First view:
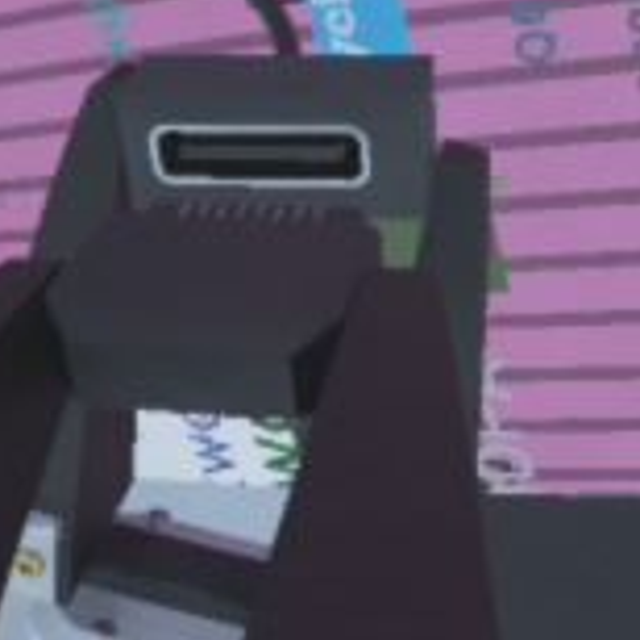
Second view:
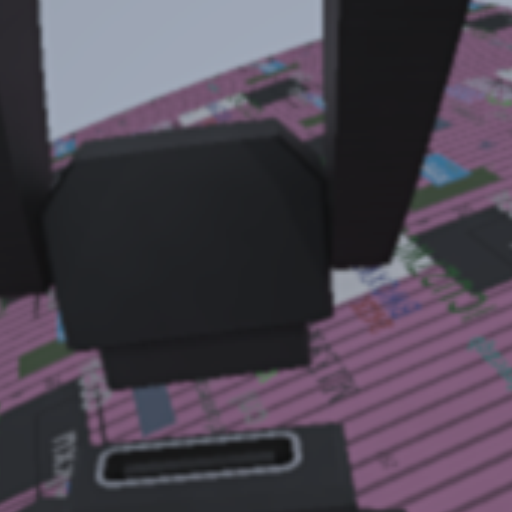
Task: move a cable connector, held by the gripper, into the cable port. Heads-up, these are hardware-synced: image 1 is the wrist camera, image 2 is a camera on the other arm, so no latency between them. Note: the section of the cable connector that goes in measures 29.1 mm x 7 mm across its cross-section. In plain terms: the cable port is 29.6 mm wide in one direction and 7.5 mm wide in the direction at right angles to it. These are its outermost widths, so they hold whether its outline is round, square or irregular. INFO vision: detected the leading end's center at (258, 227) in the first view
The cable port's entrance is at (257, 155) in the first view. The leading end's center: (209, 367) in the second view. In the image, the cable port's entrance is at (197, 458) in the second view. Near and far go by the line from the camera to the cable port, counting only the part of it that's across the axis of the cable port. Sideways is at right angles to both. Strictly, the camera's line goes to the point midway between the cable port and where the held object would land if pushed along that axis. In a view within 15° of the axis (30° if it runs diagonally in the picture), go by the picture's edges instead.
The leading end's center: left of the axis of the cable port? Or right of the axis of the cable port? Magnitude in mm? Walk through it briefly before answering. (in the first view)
Leading end at (258, 227), cable port at (257, 155)
Gap along the axis ≈ 16.9 mm
Pushed straight in, it lands at (285, 163)
Its miss has a component of 28.4 px right
Scale that way ≈ 7.17 px/mm
Offset = 28.4 / 7.17 = 4.0 mm
=> right, 4.0 mm
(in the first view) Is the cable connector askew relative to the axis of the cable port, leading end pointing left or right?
right
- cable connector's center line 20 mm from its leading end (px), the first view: (213, 313)
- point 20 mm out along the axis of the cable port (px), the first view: (222, 231)
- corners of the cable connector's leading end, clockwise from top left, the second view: (111, 367), (310, 343), (313, 368), (105, 394)
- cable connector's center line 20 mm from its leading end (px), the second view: (188, 235)
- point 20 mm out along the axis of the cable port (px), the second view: (179, 346)
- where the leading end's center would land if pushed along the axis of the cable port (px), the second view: (222, 461)
